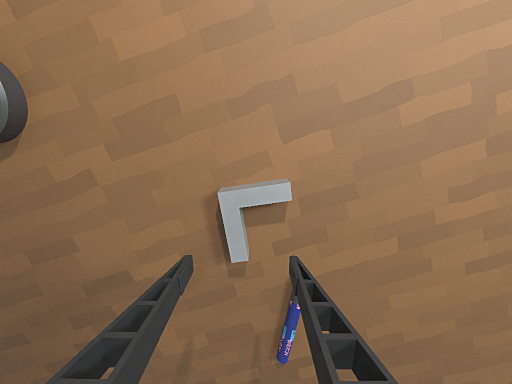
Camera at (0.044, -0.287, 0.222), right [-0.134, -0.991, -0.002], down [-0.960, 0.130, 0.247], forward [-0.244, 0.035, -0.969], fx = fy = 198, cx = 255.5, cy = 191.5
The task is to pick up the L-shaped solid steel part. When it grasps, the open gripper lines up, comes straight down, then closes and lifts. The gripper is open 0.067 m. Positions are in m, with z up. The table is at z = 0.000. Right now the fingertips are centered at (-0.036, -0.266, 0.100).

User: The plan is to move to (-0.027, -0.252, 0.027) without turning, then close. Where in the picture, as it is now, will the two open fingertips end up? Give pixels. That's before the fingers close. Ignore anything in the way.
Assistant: (200, 215) and (264, 215)

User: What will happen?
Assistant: The fingers miss it, and close on air.
